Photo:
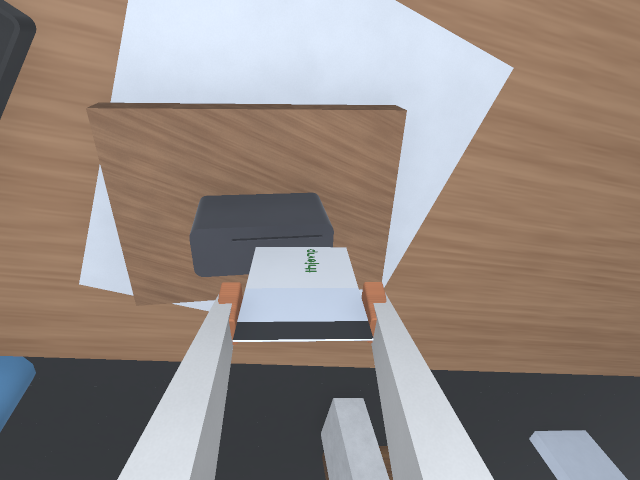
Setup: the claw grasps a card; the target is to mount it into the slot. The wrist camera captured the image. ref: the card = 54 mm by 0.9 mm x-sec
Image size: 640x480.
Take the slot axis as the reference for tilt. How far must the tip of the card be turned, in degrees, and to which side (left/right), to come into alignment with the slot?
6 degrees, left
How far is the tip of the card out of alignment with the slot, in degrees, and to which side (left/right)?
6 degrees, right
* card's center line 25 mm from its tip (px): (301, 267)
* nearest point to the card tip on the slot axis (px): (278, 244)
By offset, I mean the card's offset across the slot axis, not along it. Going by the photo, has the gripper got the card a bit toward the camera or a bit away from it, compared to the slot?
A bit away from the camera, 5.4 mm.
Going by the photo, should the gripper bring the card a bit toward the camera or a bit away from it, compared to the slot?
A bit toward the camera, 5.4 mm.
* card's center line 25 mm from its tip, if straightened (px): (307, 270)
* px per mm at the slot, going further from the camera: 1.4
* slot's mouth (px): (278, 238)
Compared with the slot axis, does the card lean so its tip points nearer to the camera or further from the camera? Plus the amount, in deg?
7° further
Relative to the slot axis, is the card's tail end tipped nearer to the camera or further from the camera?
nearer
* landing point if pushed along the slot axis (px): (299, 241)
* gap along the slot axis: 7.5 mm
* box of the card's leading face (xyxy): [258, 246, 343, 248]
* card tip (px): (301, 247)
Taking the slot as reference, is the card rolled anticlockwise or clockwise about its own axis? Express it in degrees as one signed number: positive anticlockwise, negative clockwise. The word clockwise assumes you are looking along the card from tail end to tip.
0
